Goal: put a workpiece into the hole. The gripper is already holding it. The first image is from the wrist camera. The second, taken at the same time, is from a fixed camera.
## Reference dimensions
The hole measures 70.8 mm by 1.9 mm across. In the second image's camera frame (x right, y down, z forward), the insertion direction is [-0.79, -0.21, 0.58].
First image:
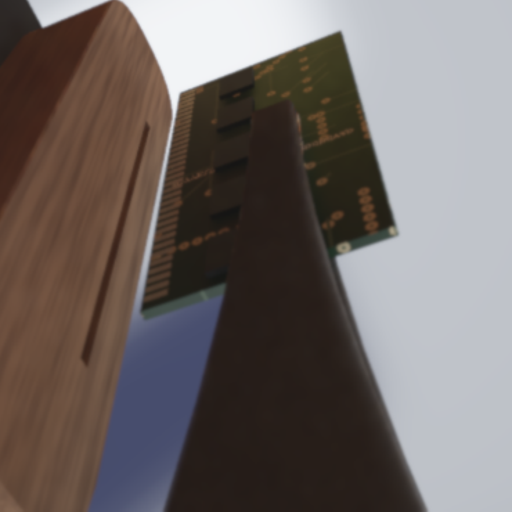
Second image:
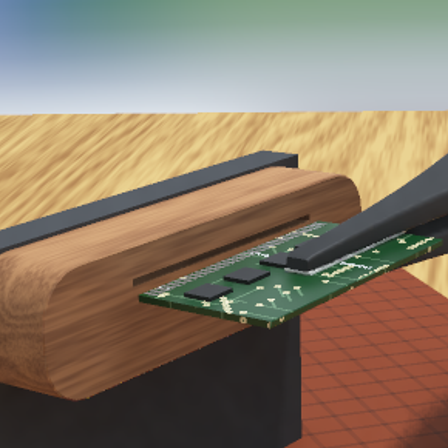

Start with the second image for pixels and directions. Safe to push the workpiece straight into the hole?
Not yet. Shift the workpiece 2.2 mm toward the top of the picture and 6.2 mm away from the viewer. Then guide it straight in.
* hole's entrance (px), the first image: (123, 215)
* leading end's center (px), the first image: (165, 182)
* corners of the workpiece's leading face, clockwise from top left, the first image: (178, 95), (181, 101), (145, 314), (140, 305)
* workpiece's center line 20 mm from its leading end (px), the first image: (272, 142)
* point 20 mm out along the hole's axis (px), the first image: (233, 176)
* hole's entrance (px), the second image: (227, 248)
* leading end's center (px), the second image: (234, 258)
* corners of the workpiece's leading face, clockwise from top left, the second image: (141, 293), (314, 221), (314, 228), (142, 300)
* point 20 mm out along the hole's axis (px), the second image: (295, 259)
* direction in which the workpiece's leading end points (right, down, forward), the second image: [-0.79, -0.22, 0.58]
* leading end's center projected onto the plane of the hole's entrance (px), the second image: (210, 254)
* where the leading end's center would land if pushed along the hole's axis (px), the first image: (128, 195)

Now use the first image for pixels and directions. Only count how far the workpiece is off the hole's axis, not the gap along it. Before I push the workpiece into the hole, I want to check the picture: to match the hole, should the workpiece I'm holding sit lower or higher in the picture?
lower
